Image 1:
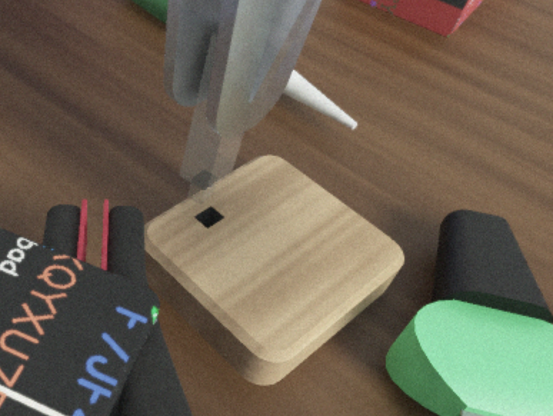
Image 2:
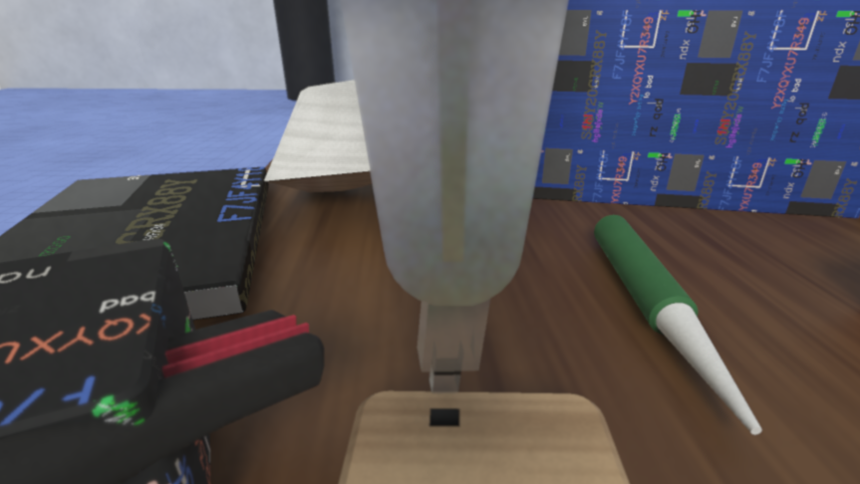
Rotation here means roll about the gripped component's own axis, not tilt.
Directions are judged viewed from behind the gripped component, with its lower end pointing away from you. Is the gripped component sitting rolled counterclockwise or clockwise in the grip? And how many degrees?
10° counterclockwise

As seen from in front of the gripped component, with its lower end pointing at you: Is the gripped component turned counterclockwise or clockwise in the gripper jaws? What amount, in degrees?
10° clockwise

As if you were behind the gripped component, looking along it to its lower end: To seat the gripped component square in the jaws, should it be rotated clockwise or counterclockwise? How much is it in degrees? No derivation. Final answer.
10° clockwise

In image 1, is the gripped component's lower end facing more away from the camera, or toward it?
Away

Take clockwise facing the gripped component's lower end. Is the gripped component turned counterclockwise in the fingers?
No
